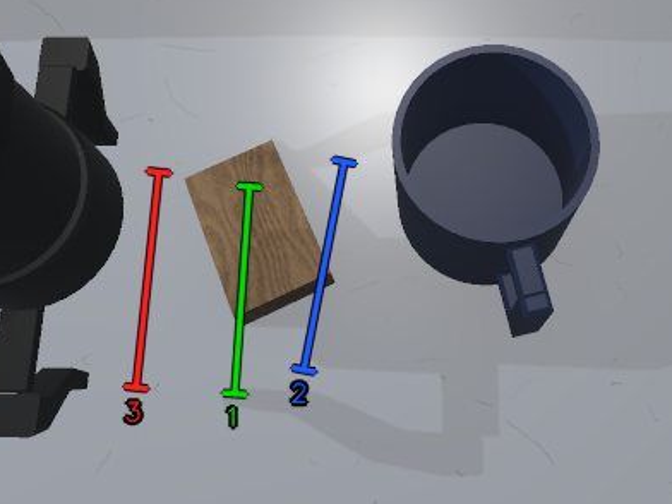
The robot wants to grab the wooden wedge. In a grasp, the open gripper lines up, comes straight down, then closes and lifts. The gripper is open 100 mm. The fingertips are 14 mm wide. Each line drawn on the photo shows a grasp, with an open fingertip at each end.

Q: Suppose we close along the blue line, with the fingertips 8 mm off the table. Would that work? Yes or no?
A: No
